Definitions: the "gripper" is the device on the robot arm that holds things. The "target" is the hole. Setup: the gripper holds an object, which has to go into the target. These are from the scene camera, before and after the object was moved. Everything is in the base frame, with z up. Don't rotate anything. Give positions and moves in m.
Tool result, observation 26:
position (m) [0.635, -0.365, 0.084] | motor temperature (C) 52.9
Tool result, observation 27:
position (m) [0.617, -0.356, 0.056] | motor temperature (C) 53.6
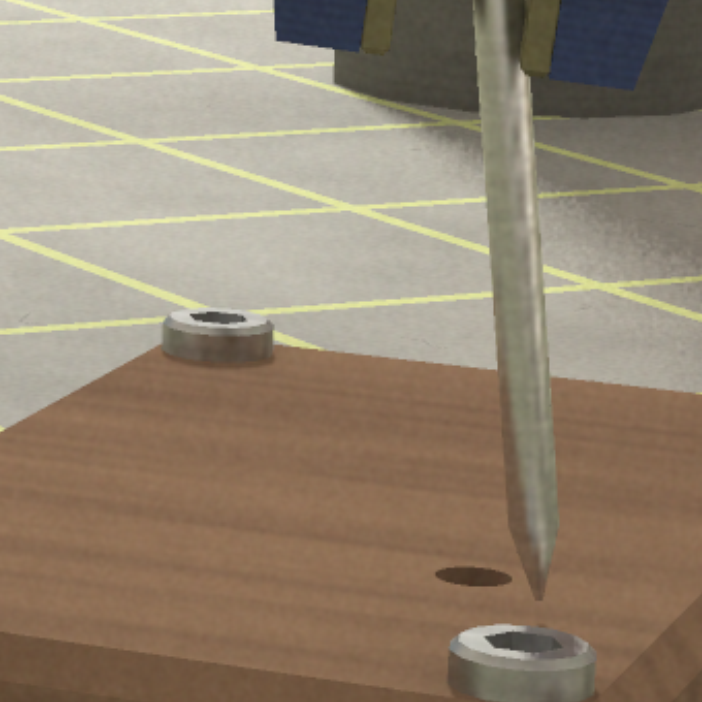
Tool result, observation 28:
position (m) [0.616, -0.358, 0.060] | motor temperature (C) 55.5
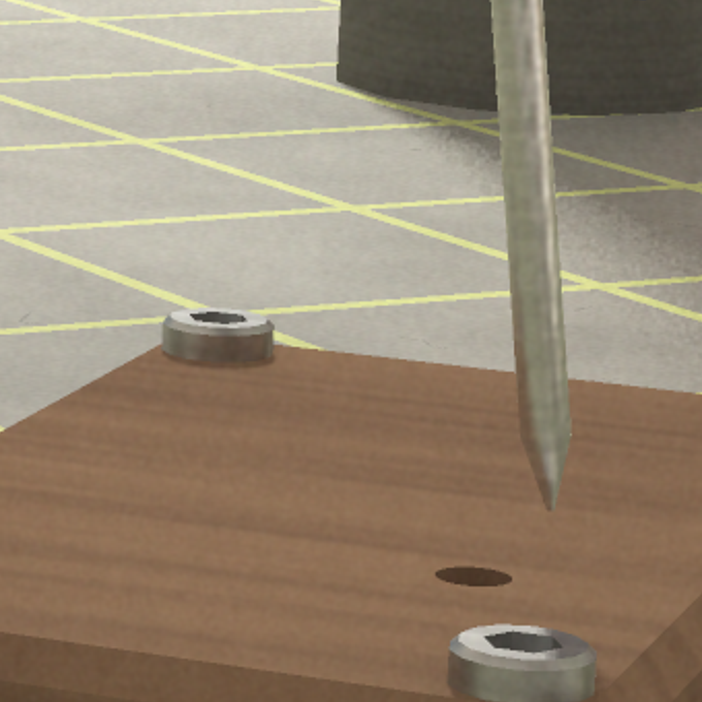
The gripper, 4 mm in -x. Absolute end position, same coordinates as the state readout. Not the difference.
[0.612, -0.358, 0.060]
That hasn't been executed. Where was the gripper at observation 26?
[0.635, -0.365, 0.084]
